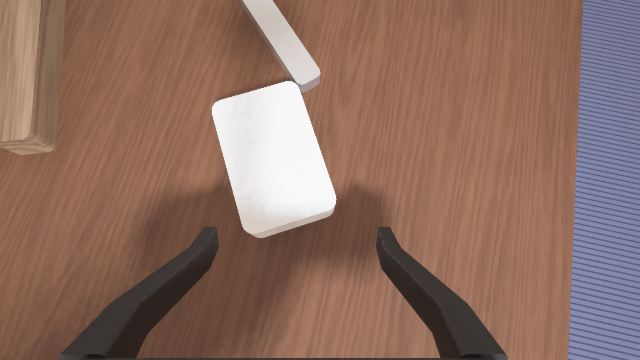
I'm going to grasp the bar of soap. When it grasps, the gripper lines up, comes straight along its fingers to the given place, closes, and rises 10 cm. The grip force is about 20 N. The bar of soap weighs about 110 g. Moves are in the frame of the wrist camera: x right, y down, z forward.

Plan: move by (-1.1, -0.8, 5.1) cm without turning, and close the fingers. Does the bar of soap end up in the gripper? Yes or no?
Yes
